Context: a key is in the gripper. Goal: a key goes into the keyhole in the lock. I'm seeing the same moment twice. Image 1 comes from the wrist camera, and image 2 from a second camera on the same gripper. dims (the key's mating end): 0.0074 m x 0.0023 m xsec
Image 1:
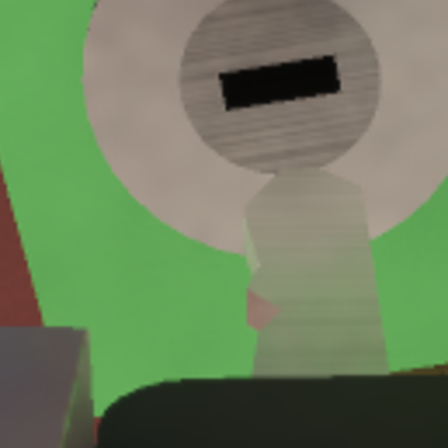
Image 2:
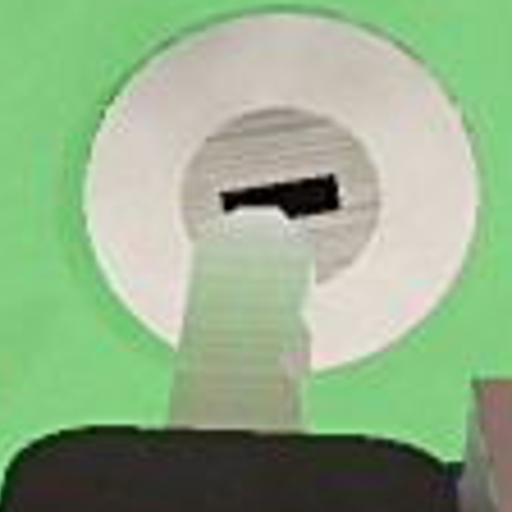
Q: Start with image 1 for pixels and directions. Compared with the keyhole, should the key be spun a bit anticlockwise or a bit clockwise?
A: anticlockwise

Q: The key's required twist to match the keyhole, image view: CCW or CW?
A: CCW

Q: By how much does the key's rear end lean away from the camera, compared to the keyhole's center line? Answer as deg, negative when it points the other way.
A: -1

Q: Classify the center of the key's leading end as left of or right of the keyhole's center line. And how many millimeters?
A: Right, 1.6 mm

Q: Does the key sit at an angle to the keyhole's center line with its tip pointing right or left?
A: Left

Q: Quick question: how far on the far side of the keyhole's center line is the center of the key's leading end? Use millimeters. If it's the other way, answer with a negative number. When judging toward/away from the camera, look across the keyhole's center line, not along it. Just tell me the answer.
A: 2.8
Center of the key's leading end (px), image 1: (299, 184)
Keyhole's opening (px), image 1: (280, 82)
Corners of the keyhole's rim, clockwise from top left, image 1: (218, 73), (334, 54), (341, 91), (226, 110)
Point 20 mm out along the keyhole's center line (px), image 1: (270, 212)
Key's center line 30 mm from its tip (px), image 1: (321, 425)
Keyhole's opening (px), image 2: (280, 201)
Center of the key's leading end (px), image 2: (260, 224)
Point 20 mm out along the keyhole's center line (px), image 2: (286, 340)
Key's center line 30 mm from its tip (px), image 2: (233, 480)
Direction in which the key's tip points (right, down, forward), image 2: [0.06, -0.48, 0.87]
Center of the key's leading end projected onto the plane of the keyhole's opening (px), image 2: (259, 161)
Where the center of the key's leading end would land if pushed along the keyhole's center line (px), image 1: (302, 122)
